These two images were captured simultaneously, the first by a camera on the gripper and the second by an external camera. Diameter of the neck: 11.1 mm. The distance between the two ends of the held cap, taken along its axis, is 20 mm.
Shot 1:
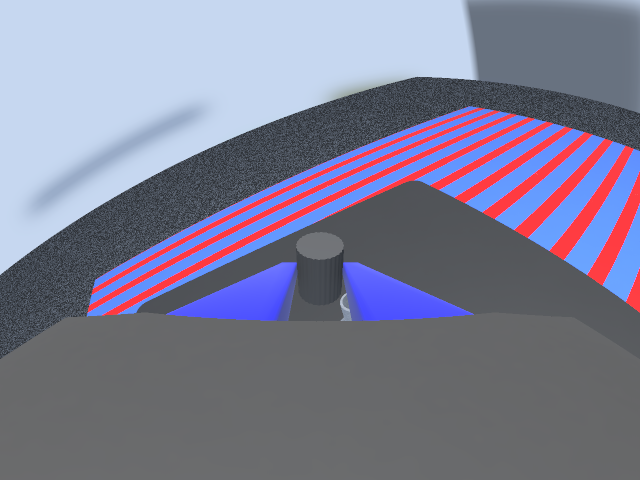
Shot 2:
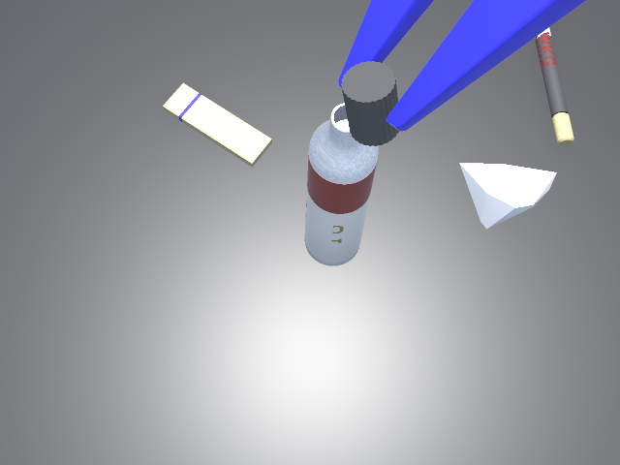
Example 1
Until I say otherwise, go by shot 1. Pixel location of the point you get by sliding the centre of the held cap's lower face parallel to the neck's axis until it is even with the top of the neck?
(325, 305)

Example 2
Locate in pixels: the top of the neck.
(353, 300)

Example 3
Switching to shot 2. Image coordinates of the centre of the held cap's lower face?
(374, 125)

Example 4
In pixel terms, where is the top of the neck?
(347, 117)

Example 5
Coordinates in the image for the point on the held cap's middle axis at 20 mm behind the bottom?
(368, 82)

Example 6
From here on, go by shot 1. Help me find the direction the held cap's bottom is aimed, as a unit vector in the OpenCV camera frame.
[0.00, 0.83, 0.56]

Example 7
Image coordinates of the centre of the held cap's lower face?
(320, 290)

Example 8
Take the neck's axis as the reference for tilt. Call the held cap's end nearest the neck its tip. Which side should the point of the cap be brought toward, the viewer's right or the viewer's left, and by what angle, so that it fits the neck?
The viewer's right, 14°

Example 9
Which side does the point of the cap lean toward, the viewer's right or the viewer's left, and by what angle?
The viewer's left, 14°

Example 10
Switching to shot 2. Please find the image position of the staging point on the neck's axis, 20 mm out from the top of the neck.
(351, 83)

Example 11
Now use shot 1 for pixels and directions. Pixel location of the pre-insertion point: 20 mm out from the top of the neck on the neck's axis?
(343, 261)

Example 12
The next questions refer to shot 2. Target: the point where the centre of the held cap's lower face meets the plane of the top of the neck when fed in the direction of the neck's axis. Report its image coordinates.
(372, 139)

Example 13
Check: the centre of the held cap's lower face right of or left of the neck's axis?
right

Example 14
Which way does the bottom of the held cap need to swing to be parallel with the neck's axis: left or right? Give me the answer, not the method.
left
